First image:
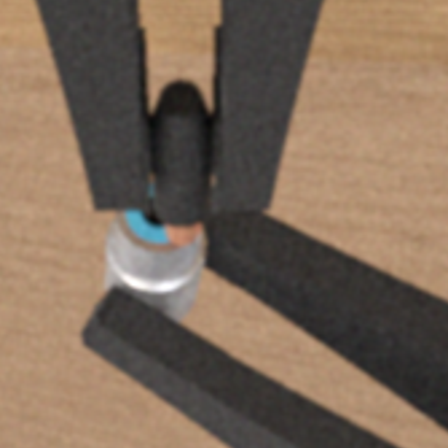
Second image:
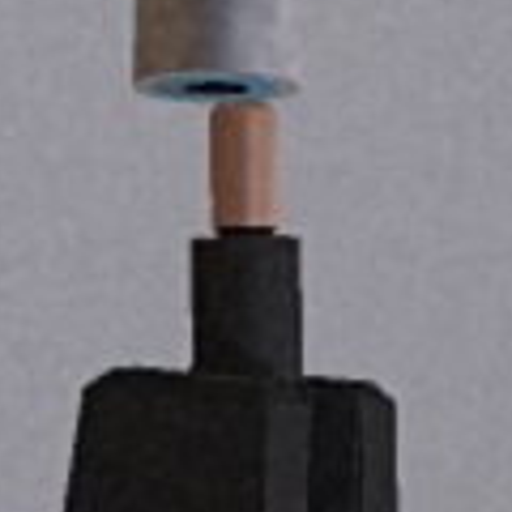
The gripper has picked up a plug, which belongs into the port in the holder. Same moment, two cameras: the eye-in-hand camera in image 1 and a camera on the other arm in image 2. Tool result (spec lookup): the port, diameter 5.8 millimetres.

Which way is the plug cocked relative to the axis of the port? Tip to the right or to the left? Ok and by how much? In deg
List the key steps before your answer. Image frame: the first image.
Tip at [182, 231]
30 mm back along its center line: [181, 141]
If it were straight, that would be at [195, 142]
The difference has a component of 14.1 px to the left
At about 7.32 px/mm, that's 14.1 / 7.32 = 1.9 mm
Its rear end leans asin(1.9 / 30) = 4° that way, so its tip points to the right
=> Right, 4°
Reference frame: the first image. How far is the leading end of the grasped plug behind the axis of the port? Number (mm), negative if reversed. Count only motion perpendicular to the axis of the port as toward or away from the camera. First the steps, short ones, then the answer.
The first image: tip at [182, 231], port at [159, 212]
The second image: tip at [242, 102], port at [216, 88]
Let g be the gap along the axis, d the offset away from the first image's camera, and s the offset to the right in the first image
s ≈ 4.1 mm
In the first image it looks -2.6 mm out along the axis: 0.42 g + 0.91 d - 0.02 s = -2.6
In the second image it looks 1.1 mm out along the axis: 0.98 g + 0.07 d - 0.19 s = 1.1
Solving: g = 2.2 mm, d = -3.8 mm
=> -3.8
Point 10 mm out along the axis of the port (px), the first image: [161, 185]
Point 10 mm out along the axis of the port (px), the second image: [215, 207]
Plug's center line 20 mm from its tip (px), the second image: [247, 353]
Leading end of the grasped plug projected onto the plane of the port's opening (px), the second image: [242, 75]
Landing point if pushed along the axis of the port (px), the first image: [181, 236]
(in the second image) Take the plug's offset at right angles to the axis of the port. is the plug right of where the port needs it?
yes
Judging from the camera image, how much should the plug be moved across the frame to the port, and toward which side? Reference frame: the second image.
2.2 mm toward the left
